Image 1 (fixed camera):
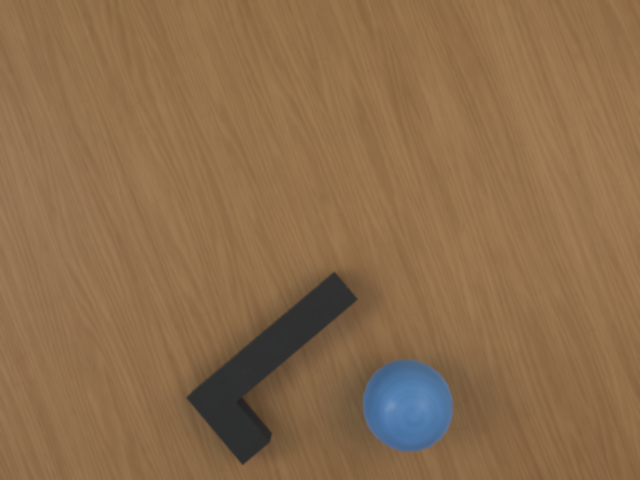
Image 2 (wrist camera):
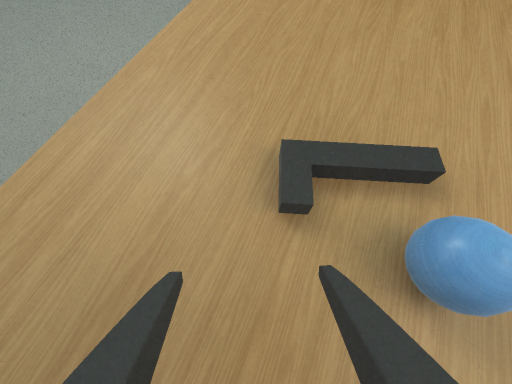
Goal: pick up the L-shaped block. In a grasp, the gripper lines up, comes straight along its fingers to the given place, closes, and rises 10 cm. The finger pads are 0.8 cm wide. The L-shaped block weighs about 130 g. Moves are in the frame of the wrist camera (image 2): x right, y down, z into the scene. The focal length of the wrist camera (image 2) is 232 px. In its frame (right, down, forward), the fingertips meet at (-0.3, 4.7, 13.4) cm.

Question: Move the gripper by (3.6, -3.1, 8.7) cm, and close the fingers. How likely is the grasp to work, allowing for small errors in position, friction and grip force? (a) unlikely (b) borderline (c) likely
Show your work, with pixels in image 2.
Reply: Open fingertips: (249, 210) and (332, 207)
Their height above the table: 0.8 cm
Way in: clear.
The fingers overlap it by 0.8 cm from their tips.
Width at the pads: 2.8 cm
Once gripped, the pads press on it head-on.
Weight: about 130 g
Center of mass: (343, 167)
The pads can hold that.
Answer: c

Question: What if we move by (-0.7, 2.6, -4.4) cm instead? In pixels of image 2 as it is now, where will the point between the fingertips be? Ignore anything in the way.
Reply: (231, 378)

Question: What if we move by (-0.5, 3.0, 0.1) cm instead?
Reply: (242, 323)
